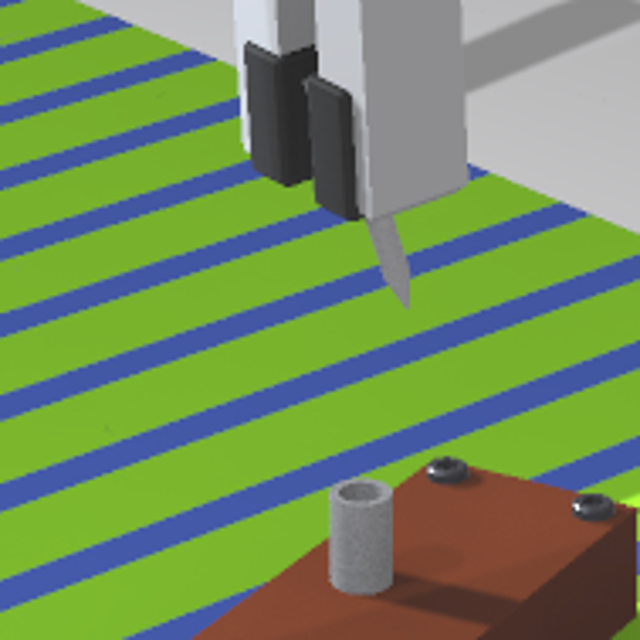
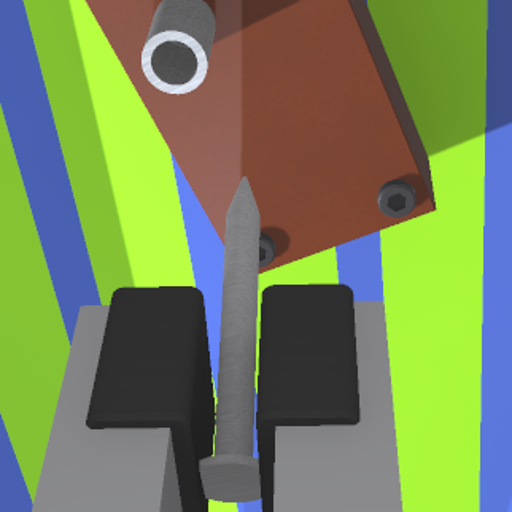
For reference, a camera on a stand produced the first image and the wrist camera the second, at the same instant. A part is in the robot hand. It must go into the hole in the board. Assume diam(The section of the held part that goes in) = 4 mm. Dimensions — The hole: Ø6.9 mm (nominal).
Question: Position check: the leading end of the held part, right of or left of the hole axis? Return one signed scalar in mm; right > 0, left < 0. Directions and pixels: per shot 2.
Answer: 12.1

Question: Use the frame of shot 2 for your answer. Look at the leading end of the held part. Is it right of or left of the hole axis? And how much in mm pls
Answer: 12.1 mm right

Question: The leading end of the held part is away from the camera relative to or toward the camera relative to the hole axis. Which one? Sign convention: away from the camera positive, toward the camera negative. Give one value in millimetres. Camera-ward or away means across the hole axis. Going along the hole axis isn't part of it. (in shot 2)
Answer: -3.3

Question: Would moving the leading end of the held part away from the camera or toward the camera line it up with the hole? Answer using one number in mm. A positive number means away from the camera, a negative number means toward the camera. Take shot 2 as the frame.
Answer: 3.3

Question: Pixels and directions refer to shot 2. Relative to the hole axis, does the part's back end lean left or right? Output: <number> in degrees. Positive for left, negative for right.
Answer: -5.1

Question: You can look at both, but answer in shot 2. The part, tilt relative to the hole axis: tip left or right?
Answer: left

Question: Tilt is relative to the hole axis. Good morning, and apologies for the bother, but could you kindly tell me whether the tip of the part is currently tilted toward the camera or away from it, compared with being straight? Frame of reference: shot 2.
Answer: Toward

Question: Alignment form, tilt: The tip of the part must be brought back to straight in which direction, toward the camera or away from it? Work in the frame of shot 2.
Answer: The tip must be brought back 17.6° away from the camera.
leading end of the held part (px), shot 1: x=407, y=308
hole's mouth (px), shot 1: x=360, y=492
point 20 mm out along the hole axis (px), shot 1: x=358, y=373
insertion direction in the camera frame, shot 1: [0.01, 0.89, 0.46]
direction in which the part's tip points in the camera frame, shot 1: [0.26, 0.75, 0.60]
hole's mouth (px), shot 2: x=174, y=63
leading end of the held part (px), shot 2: x=244, y=178
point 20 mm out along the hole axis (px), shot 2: x=157, y=124
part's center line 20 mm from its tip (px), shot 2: x=239, y=311
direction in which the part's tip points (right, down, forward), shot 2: [0.00, -0.85, 0.53]
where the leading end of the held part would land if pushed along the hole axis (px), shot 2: x=259, y=61
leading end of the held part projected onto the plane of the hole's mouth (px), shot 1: x=409, y=520

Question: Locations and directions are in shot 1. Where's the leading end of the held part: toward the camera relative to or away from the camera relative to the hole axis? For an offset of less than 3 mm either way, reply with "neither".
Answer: toward

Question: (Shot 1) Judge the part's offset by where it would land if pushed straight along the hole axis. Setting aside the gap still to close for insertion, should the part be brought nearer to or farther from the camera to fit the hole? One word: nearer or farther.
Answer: farther
